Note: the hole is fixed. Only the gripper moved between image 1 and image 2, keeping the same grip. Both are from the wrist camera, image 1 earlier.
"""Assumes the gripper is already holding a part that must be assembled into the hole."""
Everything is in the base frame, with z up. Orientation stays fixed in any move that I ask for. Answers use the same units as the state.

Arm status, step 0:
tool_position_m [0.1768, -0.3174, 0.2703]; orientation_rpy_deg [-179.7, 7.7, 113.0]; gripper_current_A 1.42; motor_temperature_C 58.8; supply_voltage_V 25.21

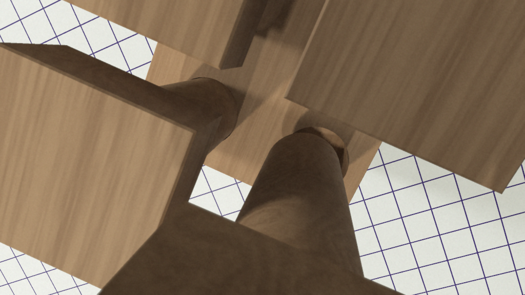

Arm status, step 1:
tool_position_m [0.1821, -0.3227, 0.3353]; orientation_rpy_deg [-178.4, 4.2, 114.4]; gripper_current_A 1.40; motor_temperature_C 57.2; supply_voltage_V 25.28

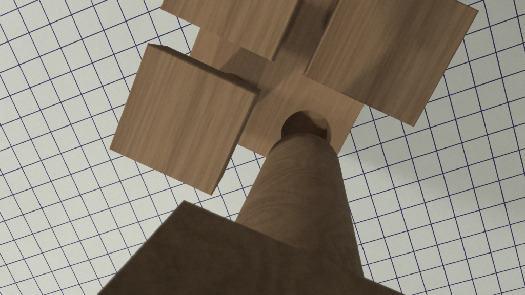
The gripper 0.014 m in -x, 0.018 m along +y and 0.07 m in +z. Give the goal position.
[0.1681, -0.3047, 0.4053]

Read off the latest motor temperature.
57.2 C
